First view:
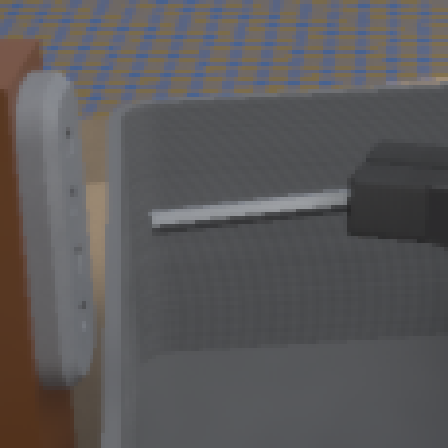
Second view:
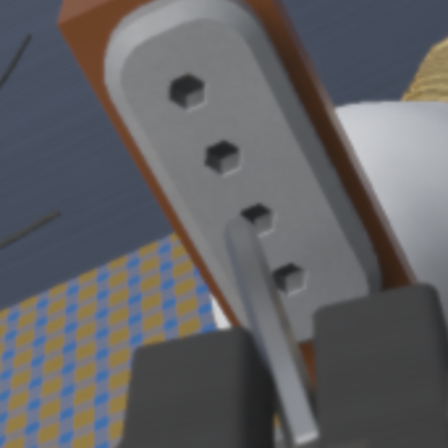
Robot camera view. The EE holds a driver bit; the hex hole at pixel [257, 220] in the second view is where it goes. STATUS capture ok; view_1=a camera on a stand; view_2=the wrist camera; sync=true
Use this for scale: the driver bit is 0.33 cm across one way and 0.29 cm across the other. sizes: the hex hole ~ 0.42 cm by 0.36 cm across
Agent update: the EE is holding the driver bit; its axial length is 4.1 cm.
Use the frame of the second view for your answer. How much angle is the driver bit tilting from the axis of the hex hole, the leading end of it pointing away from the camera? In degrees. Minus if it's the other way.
6

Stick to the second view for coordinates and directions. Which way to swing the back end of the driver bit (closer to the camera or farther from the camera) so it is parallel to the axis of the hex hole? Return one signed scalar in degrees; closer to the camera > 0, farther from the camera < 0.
-6

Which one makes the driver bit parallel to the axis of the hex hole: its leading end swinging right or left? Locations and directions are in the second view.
right

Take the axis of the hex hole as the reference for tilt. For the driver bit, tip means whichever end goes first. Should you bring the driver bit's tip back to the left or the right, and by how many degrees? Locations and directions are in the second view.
The right, 5°

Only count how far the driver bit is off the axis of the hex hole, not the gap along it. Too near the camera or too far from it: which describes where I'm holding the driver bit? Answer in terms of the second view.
Too near the camera.

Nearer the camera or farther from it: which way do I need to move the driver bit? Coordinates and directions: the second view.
Farther from it.

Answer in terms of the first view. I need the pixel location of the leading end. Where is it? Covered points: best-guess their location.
(151, 223)

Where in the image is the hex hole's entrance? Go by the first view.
(78, 258)

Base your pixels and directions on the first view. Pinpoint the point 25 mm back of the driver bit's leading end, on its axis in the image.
(333, 202)

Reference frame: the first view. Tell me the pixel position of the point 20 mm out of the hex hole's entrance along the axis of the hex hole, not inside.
(222, 259)

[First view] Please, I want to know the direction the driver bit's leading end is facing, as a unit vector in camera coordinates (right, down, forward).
[-0.99, 0.11, 0.01]

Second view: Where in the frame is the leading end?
(238, 230)

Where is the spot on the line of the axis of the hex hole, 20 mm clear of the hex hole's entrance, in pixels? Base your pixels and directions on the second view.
(270, 322)

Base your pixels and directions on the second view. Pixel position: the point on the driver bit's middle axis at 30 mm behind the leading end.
(287, 377)

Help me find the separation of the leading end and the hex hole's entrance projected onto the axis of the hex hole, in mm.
10.5 mm

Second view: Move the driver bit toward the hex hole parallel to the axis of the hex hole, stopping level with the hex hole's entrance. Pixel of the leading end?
(234, 182)

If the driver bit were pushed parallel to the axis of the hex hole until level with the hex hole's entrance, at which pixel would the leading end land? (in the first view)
(75, 223)
